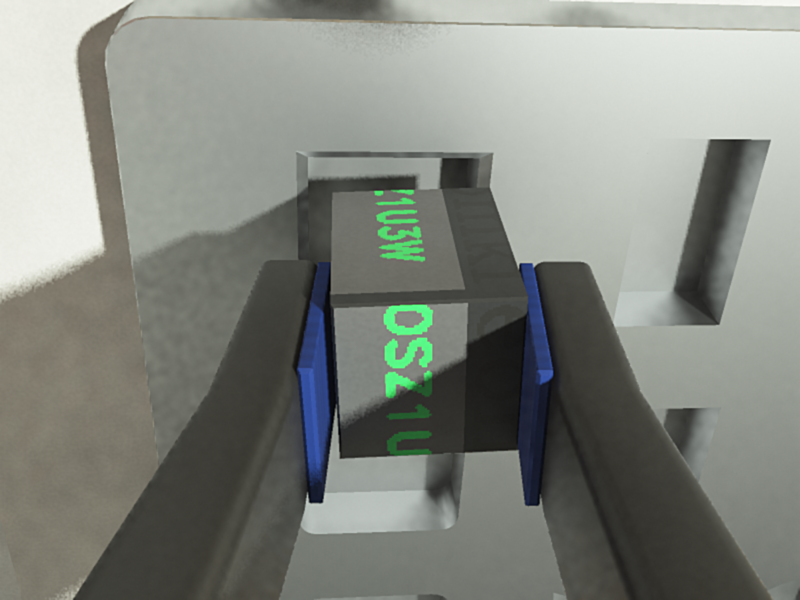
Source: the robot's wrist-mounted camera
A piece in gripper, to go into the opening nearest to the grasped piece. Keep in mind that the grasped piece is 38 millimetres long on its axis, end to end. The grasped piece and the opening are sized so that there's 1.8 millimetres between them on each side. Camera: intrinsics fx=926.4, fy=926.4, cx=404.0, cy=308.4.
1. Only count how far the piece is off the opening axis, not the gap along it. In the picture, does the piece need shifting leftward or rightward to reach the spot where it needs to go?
It needs shifting leftward.
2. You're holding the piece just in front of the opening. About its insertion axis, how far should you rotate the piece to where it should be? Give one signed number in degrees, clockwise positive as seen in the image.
+3°
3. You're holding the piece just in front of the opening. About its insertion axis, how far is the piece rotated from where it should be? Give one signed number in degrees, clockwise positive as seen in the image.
-3°
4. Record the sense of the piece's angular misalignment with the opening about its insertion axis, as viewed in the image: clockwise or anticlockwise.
anticlockwise
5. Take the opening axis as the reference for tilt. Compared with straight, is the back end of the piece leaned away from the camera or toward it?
Toward the camera
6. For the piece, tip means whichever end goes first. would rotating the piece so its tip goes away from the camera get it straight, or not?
no
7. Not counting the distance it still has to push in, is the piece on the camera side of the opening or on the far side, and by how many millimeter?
On the far side, 0.6 mm.
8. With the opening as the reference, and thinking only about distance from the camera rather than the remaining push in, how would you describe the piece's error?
Further from the camera than the target
